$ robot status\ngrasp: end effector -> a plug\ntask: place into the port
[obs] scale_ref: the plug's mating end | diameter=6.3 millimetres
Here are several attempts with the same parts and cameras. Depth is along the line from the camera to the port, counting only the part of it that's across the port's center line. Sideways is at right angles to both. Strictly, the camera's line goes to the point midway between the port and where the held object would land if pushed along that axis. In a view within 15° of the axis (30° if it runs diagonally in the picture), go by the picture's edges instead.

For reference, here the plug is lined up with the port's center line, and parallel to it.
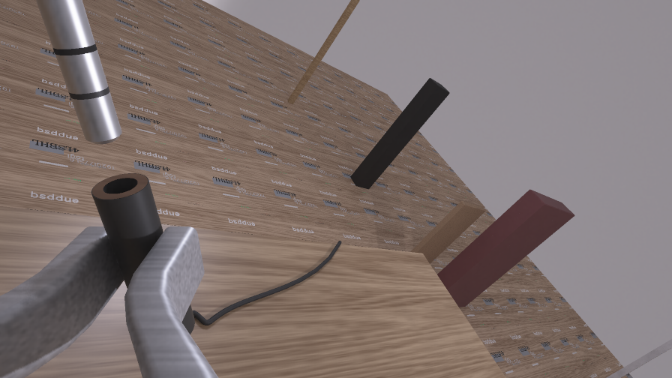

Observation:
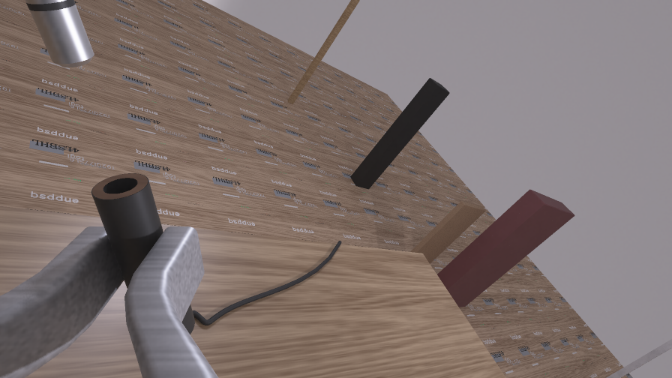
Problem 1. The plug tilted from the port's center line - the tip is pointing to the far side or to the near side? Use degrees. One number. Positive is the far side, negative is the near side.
5

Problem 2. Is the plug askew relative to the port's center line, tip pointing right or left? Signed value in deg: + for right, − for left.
4
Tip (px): (75, 62)
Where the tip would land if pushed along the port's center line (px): (118, 190)
